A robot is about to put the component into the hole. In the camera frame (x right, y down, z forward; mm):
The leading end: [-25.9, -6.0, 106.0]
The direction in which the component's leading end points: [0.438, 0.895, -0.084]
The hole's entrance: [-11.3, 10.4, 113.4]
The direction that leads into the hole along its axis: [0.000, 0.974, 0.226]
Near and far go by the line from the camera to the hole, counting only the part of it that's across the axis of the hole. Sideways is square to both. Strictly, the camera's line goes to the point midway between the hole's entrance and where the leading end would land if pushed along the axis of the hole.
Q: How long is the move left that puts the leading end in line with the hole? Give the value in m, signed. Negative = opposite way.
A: -0.0150
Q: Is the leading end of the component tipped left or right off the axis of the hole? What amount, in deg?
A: Right, 23°
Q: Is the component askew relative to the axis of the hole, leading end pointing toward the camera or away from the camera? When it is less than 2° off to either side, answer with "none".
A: Toward
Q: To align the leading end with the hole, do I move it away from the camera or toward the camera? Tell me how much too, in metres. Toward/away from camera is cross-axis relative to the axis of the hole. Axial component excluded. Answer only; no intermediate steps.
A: Away, 0.0010 m
